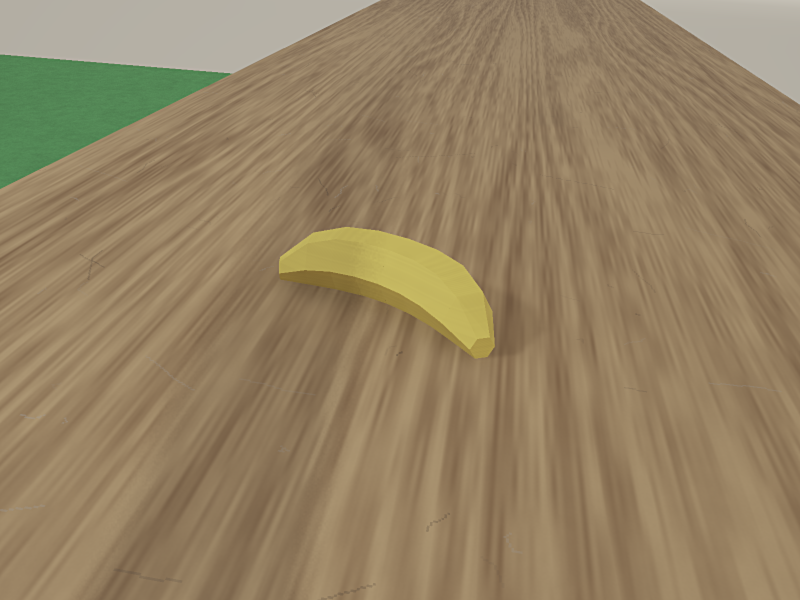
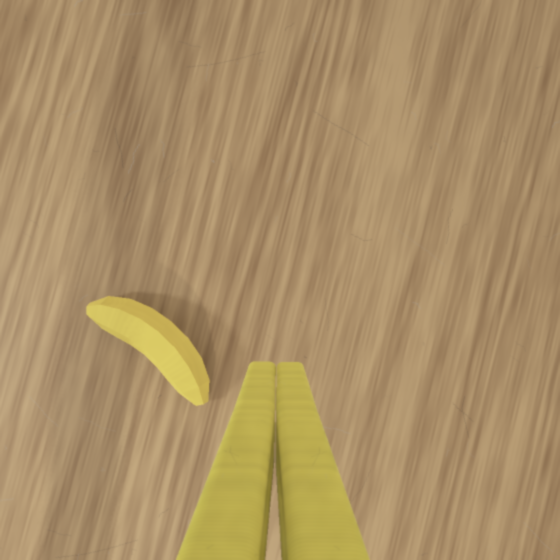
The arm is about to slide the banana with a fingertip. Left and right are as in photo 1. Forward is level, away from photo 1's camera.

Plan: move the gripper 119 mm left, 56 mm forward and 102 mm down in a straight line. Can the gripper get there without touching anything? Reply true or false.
true
